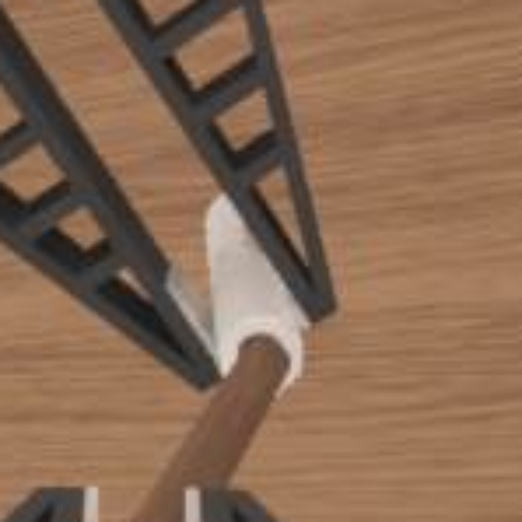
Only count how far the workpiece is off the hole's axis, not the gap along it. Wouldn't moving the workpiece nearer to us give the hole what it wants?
No
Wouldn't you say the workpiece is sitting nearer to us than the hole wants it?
Yes
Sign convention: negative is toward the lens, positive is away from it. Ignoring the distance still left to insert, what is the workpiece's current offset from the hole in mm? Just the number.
-8.6
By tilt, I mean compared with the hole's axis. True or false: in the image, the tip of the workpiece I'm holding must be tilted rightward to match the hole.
False
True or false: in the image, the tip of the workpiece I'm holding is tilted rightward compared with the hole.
True
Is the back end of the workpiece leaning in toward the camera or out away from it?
toward
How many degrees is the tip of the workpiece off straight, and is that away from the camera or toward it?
5°, away from the camera
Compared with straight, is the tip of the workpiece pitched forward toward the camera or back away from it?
The tip is pitched back away from the camera.
